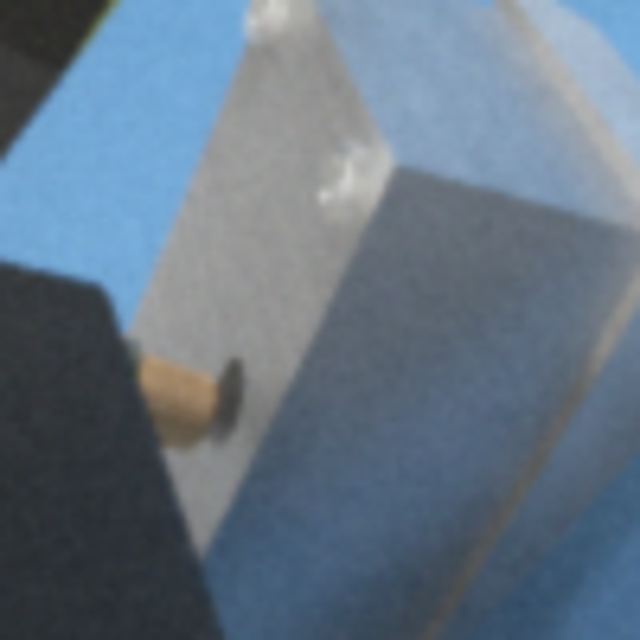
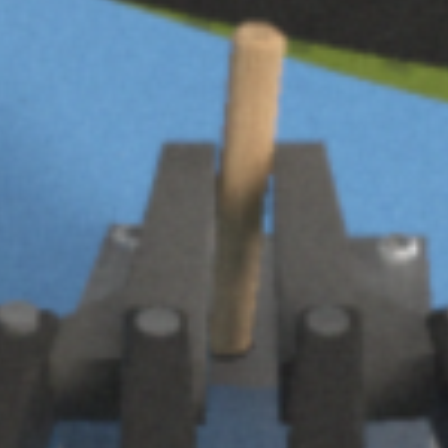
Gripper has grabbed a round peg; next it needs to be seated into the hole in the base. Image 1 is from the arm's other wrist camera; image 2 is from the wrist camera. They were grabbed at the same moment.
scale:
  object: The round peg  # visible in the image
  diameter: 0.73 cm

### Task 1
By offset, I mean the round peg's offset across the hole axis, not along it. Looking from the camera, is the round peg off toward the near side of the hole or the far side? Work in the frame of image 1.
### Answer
Near side
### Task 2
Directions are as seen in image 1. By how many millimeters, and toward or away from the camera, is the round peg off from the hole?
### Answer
2.9 mm toward the camera.
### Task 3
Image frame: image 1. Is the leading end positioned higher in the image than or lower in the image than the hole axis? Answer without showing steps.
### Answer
Lower
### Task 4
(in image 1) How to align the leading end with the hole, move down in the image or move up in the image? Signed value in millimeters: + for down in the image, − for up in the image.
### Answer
-1.6
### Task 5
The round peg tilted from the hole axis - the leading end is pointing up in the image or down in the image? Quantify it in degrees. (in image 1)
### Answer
Down, 4.9°
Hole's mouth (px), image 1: (226, 402)
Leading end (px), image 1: (205, 416)
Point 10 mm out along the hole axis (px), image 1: (124, 380)
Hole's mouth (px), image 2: (225, 344)
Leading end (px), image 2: (225, 344)
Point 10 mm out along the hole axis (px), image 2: (225, 297)
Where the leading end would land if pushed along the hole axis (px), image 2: (225, 357)
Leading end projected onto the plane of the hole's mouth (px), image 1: (232, 422)
